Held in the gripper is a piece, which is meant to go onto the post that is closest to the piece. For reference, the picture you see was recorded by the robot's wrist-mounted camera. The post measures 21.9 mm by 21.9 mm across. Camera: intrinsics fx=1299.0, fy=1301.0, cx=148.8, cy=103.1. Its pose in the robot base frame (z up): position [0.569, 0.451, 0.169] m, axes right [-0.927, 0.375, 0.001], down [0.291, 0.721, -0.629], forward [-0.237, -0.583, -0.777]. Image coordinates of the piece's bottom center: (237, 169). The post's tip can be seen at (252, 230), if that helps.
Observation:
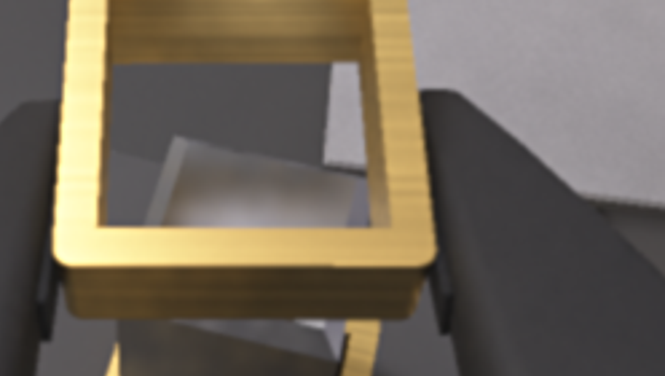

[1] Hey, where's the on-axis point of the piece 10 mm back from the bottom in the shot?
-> (240, 111)
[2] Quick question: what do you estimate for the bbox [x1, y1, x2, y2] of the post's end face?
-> [141, 142, 356, 328]
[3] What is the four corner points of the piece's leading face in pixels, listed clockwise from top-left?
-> (81, 36), (388, 35), (417, 322), (64, 320)
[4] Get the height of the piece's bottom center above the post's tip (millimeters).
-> 9
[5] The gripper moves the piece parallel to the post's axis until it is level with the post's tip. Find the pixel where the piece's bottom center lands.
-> (232, 221)
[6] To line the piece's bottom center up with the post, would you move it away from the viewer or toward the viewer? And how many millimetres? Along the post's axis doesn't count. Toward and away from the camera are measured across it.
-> 1 mm toward
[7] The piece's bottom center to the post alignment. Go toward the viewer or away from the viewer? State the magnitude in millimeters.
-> 1 mm toward
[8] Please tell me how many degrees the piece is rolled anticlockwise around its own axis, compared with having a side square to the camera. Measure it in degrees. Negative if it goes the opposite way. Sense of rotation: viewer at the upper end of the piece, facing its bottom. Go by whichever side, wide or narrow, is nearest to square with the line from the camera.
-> 3
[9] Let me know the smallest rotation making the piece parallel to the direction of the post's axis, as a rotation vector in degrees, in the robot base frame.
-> [5, -4, 0]
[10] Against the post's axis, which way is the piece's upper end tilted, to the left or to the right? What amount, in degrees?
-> 1 degree left
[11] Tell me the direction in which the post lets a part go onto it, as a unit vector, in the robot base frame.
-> [0.00, 0.00, -1.00]
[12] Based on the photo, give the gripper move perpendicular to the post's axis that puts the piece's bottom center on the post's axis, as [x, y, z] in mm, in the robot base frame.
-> [-1.4, 1.8, 0.0]
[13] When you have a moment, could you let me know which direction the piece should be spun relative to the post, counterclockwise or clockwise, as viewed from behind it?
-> Clockwise
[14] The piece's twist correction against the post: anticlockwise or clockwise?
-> The twist correction is clockwise.
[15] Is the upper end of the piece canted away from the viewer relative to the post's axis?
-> no
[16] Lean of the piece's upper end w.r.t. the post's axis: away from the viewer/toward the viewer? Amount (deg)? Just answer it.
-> 6 degrees toward
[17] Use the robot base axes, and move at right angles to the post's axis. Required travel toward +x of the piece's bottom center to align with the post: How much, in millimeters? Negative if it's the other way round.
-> -1
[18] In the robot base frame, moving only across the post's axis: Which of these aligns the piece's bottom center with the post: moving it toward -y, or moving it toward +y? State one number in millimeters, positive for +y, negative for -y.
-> 2
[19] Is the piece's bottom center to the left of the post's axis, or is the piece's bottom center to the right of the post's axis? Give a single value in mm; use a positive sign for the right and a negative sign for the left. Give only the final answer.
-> -2
